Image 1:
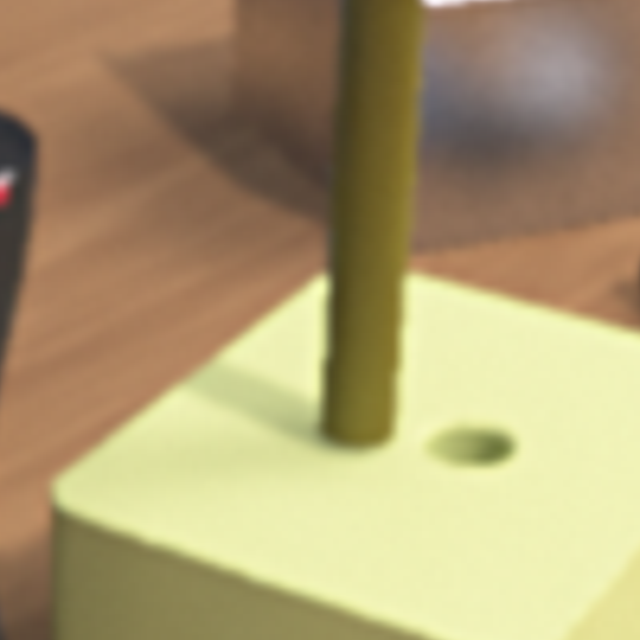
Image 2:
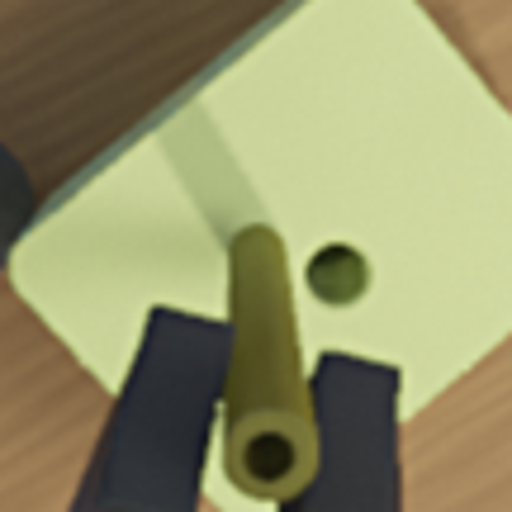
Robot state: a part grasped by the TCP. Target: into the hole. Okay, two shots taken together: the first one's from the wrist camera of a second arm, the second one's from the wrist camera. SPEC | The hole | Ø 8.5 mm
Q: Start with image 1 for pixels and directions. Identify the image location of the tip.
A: [357, 430]
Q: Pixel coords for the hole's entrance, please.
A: [467, 442]
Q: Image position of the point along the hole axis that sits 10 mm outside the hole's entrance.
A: [475, 349]
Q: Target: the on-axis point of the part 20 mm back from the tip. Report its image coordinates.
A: [369, 240]
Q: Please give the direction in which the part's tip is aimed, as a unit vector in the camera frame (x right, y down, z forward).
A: [0.00, 0.88, 0.48]
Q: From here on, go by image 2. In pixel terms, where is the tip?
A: [257, 252]
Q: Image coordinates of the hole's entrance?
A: [336, 274]
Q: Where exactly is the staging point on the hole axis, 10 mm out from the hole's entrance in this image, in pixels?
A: [340, 290]
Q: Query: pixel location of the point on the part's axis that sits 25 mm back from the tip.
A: [260, 293]
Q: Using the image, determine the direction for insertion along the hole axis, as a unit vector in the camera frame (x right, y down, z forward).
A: [-0.17, -0.14, 0.98]
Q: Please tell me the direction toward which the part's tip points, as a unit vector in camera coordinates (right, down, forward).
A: [-0.17, -0.14, 0.98]
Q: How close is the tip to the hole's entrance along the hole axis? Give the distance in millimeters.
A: 1.2 mm
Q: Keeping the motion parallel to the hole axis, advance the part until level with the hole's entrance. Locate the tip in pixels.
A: [257, 250]
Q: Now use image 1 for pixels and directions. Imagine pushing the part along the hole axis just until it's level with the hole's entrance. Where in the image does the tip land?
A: [357, 440]
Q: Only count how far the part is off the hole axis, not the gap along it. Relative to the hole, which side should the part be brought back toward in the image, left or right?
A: Right
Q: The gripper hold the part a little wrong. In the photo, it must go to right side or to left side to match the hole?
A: Right side
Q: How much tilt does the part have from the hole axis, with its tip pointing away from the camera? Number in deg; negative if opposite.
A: 0
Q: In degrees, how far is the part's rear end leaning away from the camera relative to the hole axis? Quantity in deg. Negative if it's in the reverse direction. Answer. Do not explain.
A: 0
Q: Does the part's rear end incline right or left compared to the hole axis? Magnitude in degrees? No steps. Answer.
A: 0°
